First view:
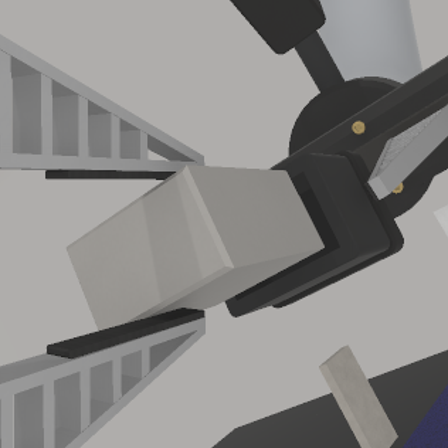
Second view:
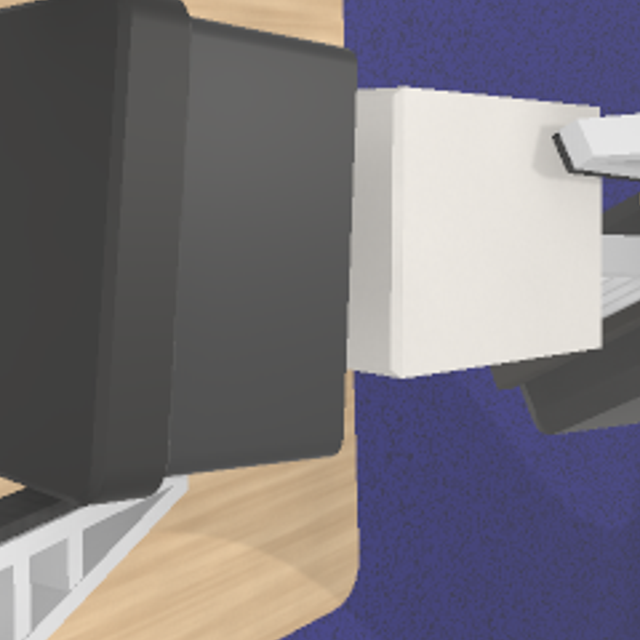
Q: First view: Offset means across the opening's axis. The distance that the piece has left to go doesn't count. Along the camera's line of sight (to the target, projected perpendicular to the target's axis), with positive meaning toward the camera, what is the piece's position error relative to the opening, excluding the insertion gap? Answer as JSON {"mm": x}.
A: {"mm": 2.3}

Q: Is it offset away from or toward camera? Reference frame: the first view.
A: Toward

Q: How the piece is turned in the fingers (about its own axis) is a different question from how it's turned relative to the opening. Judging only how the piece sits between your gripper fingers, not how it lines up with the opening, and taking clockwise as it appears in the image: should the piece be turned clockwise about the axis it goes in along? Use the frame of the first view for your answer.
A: Yes

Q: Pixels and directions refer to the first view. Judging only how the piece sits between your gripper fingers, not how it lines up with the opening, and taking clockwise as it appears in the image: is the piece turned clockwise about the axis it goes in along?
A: No

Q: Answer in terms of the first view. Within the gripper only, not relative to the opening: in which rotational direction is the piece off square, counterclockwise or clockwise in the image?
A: Counterclockwise

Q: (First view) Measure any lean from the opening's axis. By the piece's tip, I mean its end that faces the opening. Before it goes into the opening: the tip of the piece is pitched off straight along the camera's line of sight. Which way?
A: Away from the lens

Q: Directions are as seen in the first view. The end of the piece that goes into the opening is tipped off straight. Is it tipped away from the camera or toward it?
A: away
